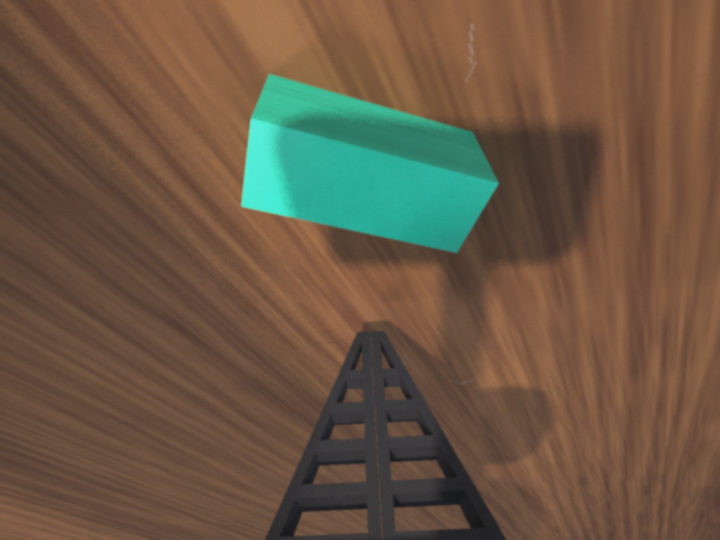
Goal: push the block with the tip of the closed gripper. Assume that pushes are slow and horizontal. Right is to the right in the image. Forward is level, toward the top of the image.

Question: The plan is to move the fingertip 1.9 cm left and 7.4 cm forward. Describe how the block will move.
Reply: It slides, and turns clockwise by about 30° (seen from above).
